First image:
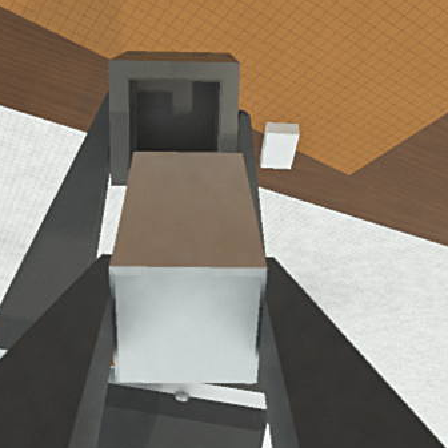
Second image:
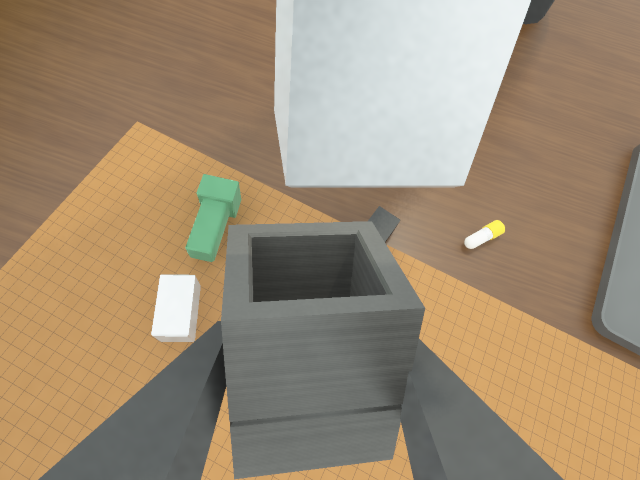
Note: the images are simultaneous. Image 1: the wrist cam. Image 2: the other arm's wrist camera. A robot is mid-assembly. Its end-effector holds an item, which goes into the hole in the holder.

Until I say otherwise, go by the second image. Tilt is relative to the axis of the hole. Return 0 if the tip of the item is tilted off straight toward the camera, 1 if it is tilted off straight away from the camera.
1
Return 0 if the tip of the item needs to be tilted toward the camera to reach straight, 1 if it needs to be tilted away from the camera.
0
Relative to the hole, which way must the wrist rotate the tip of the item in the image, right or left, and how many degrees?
Right, 2.9 degrees
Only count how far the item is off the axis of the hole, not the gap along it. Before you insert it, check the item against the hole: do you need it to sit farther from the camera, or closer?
Farther
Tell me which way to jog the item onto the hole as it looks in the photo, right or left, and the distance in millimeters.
Left, 6 millimeters
